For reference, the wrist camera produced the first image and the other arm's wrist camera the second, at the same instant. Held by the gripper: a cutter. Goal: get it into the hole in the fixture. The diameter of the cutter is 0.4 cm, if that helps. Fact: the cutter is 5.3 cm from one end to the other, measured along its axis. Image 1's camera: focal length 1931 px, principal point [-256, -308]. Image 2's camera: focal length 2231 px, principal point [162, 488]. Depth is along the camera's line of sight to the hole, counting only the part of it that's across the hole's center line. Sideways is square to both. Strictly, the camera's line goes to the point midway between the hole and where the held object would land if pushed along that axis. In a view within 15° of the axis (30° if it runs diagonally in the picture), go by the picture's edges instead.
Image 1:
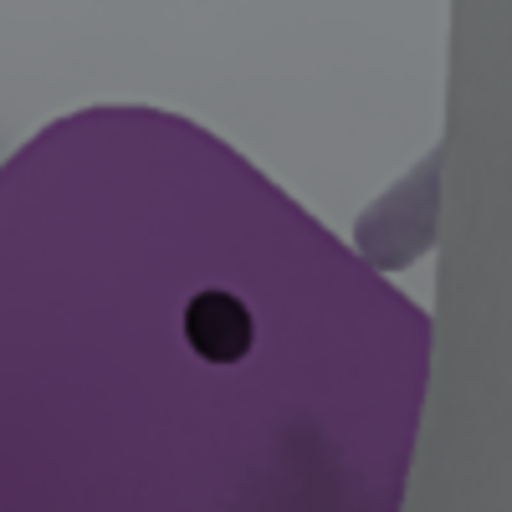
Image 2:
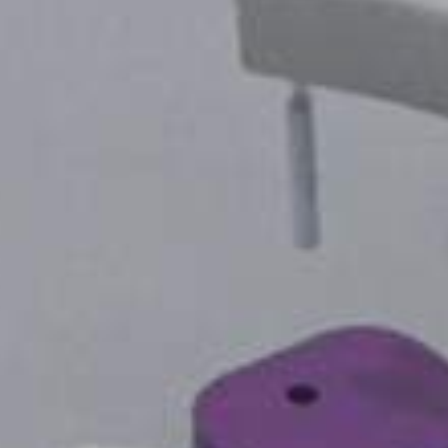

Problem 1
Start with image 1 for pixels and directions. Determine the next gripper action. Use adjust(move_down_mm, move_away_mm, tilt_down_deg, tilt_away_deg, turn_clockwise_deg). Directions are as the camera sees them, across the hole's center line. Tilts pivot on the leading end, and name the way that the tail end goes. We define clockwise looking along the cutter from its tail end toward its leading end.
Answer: adjust(0.1, -1.1, 5, 2, 0)
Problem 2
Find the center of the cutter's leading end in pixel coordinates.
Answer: [384, 239]
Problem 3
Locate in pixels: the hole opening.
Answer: [218, 326]
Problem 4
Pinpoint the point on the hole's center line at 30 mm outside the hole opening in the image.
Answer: [394, 237]
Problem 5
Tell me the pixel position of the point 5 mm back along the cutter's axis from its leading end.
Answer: [413, 215]
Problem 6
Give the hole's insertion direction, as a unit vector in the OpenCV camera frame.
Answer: [-0.12, 0.46, 0.88]
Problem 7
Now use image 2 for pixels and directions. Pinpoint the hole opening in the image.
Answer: [302, 394]
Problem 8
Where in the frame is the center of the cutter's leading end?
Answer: [306, 244]
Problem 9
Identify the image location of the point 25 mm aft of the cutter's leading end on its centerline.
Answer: [299, 97]
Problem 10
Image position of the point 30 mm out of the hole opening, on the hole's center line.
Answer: [310, 228]
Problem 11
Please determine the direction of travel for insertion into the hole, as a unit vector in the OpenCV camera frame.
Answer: [0.00, 0.78, 0.63]
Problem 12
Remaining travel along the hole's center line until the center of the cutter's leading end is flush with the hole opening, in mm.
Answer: 26.6 mm
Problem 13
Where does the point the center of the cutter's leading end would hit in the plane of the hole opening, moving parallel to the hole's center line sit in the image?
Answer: [299, 390]
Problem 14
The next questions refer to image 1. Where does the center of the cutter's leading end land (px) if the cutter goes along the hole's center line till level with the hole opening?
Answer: [230, 318]
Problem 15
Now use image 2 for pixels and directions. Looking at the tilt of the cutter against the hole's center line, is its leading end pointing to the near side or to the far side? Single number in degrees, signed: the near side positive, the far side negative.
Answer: -3
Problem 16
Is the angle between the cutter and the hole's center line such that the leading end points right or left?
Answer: Right
